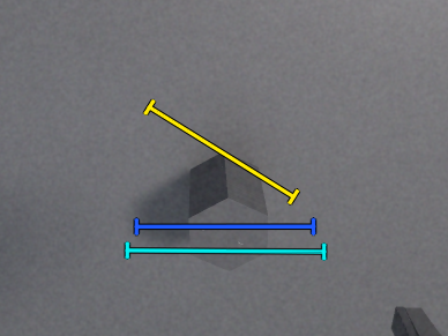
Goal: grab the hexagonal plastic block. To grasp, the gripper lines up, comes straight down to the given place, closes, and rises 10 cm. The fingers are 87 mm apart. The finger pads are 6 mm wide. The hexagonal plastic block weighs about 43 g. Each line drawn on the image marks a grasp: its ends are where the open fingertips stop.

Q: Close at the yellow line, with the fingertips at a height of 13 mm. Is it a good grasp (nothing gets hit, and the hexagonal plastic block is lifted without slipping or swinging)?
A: No.
